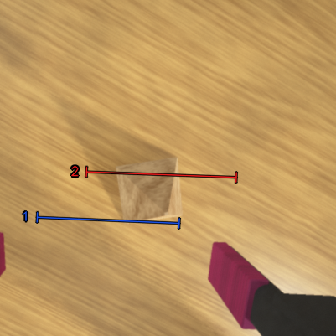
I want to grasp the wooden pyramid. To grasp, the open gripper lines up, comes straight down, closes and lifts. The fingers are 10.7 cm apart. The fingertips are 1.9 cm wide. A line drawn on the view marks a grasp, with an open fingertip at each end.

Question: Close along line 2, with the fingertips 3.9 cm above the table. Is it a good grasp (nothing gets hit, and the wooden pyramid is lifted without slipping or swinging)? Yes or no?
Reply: No
